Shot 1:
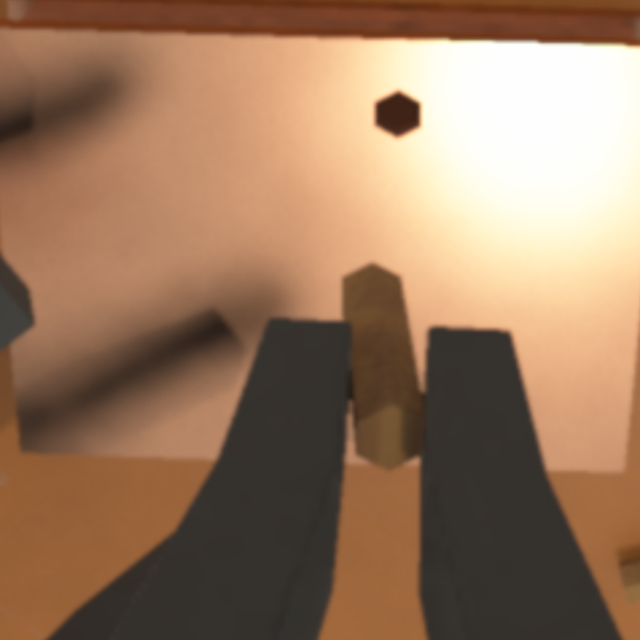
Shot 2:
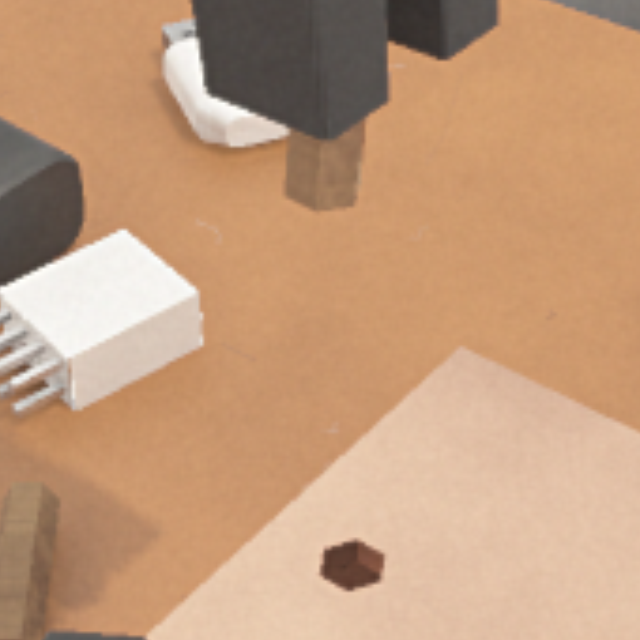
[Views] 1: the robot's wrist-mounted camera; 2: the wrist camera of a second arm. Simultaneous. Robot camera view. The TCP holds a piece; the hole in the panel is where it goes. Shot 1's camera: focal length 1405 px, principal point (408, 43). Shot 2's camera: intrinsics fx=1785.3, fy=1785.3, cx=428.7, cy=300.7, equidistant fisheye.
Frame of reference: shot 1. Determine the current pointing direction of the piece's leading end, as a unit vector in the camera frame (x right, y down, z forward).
[-0.10, -0.37, 0.92]
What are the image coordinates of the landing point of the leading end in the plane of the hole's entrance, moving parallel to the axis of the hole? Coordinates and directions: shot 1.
(385, 101)
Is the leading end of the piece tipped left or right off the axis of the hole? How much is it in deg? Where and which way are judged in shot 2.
left, 4.4°
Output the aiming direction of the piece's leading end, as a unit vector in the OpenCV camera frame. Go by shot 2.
[-0.10, 0.82, 0.57]
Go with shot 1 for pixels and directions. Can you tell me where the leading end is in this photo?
(371, 291)
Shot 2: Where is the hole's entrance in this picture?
(352, 565)
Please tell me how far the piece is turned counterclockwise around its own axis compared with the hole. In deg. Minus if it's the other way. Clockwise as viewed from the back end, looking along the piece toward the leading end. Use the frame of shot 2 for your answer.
-1.3
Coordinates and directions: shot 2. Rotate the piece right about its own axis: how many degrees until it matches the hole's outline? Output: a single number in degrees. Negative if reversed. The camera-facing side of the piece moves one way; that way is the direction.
+1.3
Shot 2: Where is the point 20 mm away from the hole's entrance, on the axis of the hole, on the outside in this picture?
(351, 454)
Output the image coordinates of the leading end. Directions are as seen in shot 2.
(322, 191)
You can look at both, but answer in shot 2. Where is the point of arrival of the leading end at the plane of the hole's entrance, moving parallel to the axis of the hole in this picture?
(328, 567)
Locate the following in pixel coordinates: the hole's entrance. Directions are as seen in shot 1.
(398, 114)
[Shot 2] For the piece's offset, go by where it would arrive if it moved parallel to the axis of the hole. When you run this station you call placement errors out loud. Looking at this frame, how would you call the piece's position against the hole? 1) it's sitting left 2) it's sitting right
1
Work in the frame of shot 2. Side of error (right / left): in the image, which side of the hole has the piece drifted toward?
Left
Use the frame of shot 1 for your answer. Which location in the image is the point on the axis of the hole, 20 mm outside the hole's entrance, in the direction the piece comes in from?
(395, 167)
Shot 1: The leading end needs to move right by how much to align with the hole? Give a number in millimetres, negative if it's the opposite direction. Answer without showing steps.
+2.3
